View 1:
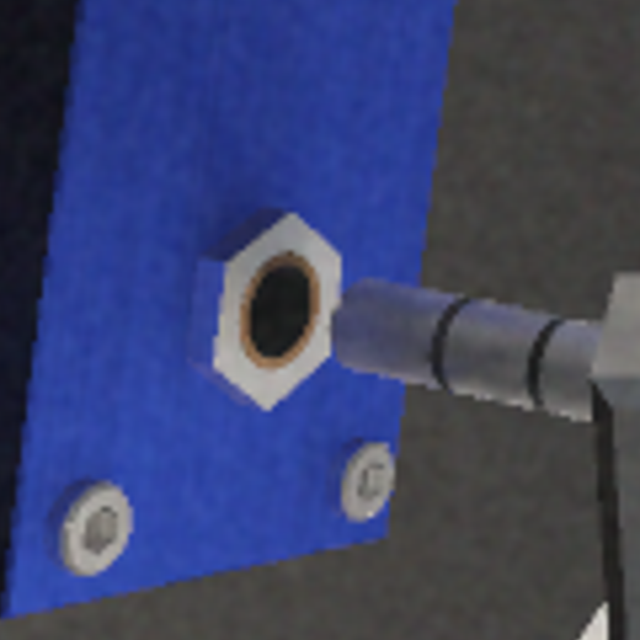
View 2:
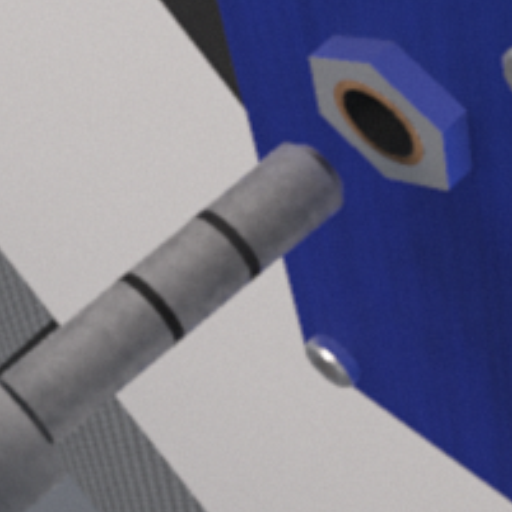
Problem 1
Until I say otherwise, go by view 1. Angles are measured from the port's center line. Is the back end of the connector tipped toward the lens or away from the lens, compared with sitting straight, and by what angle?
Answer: Away from the lens, 3°
